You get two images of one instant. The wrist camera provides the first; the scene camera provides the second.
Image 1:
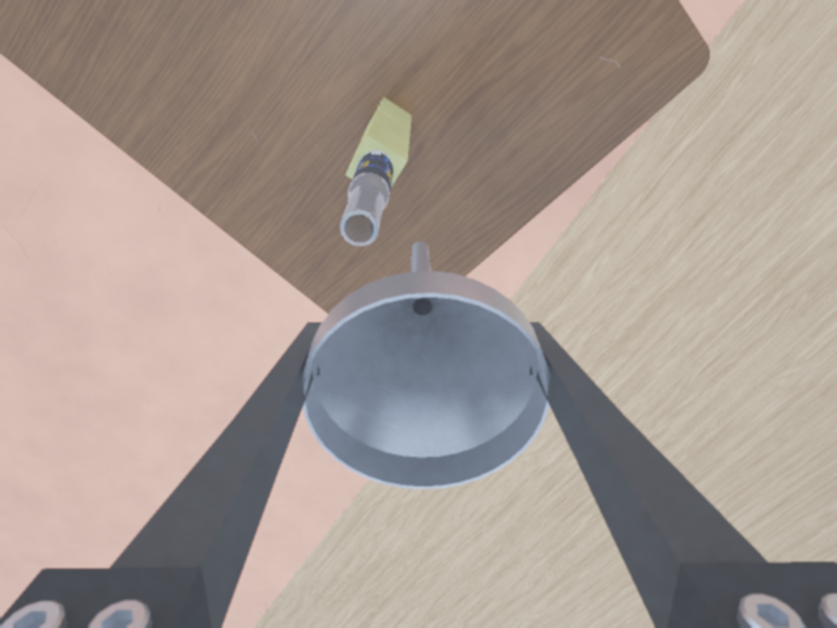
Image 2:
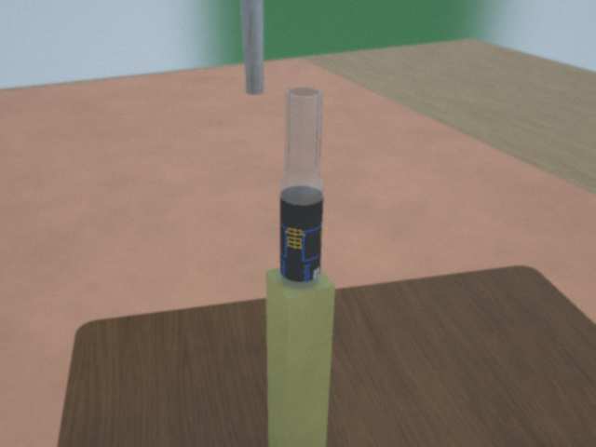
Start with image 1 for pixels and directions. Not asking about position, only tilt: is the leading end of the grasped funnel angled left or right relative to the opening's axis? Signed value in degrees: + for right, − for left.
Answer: -1
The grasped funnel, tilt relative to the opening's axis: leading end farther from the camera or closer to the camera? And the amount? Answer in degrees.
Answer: 0 degrees
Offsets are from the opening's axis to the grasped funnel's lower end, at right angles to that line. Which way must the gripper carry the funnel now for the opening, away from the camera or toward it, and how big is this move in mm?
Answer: Toward the camera, 2.7 mm.
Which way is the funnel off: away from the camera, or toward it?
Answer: away
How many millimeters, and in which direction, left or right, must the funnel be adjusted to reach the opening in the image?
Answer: 23.1 mm, left
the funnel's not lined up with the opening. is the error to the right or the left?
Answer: to the right
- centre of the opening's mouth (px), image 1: (359, 228)
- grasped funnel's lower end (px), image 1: (420, 249)
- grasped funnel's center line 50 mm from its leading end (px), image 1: (422, 319)
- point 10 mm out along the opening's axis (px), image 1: (356, 239)
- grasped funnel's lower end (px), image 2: (254, 92)
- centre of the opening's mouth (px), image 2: (303, 91)
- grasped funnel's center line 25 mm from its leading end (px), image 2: (252, 16)
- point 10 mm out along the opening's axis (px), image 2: (304, 64)
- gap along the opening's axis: 4.0 mm
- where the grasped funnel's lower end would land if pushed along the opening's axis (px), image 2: (255, 103)
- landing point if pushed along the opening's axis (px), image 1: (420, 244)
